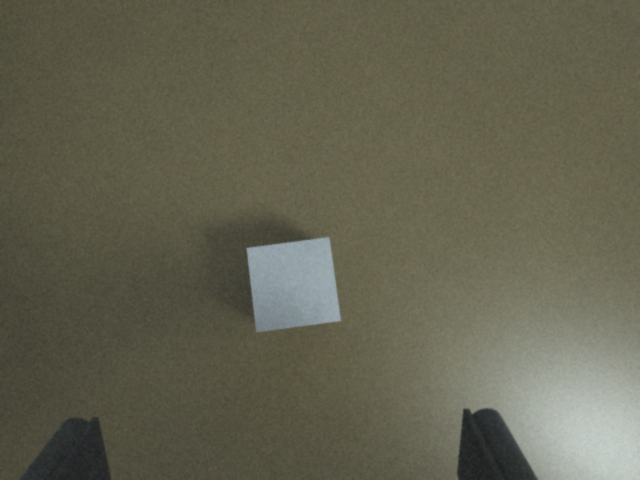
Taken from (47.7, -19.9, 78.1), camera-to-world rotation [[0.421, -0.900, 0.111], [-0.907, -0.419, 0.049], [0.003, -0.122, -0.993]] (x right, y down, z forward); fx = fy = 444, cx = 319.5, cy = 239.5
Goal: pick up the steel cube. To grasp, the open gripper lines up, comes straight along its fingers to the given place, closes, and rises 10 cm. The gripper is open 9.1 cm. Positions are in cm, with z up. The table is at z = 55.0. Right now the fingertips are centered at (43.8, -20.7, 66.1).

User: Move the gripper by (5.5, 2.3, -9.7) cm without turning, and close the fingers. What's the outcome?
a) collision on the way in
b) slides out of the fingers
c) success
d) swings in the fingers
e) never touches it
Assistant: c

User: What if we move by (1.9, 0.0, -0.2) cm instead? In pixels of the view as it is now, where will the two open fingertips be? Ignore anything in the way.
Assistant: (144, 378) and (484, 371)

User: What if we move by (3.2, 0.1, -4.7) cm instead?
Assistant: (205, 323) and (451, 318)

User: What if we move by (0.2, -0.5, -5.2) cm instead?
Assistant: (185, 402) and (429, 396)

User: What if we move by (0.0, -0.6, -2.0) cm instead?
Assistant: (154, 436) and (457, 429)

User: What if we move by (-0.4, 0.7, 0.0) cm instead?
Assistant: (74, 451) and (428, 443)

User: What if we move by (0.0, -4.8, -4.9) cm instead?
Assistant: (287, 461) and (538, 455)
